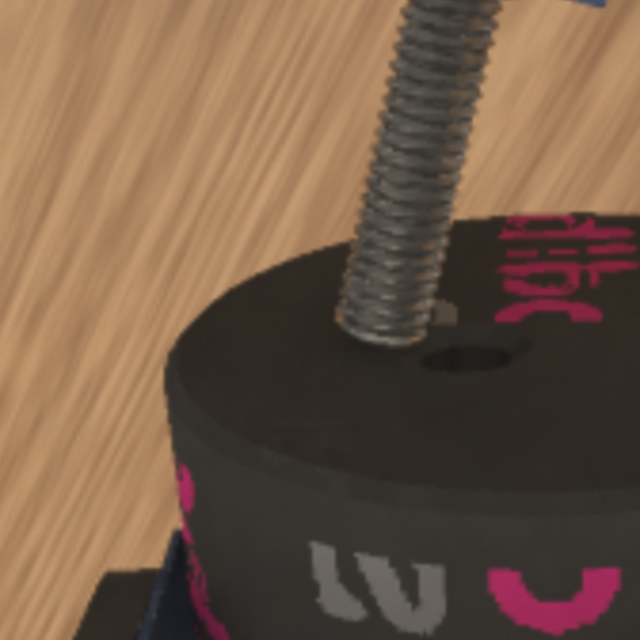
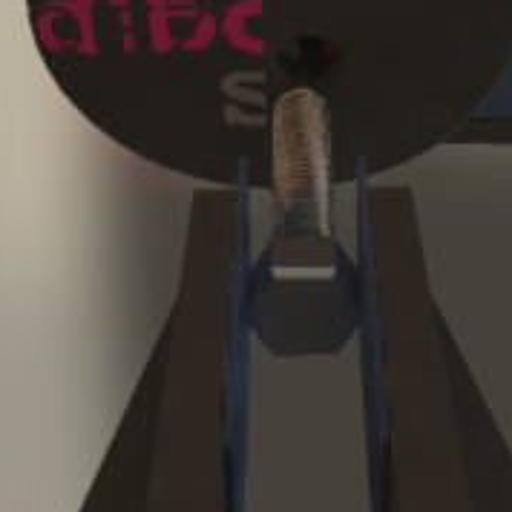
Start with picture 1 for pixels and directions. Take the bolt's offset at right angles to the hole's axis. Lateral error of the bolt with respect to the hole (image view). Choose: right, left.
Left
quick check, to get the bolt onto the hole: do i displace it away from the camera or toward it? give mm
toward the camera, 1 mm
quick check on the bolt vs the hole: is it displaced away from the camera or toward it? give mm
away from the camera, 1 mm
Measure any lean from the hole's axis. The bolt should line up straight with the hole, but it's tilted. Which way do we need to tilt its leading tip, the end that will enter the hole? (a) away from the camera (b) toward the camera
b
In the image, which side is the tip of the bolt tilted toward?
Left
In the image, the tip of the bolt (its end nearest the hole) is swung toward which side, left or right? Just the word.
left
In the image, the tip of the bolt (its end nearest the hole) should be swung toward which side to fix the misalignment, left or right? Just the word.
right
